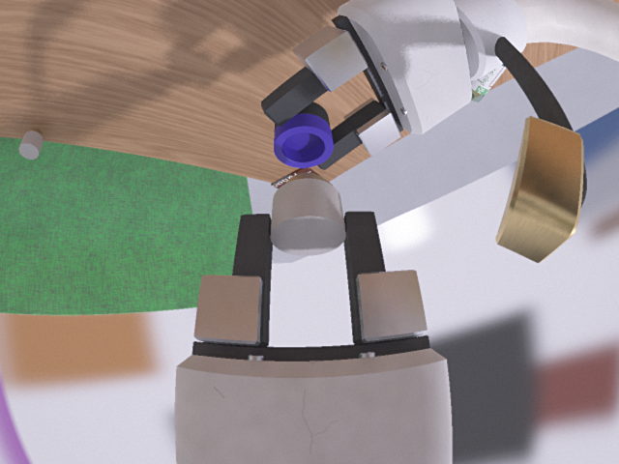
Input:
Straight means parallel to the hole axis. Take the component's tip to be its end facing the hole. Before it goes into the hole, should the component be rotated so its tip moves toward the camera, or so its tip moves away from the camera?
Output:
It should be rotated so its tip moves toward the camera.

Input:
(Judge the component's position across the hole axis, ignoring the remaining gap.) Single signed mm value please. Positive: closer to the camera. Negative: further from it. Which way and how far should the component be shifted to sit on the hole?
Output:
5

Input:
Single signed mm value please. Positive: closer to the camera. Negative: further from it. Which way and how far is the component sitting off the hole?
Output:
-5

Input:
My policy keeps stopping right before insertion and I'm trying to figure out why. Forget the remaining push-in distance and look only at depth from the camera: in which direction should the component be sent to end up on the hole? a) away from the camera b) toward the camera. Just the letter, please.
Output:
b
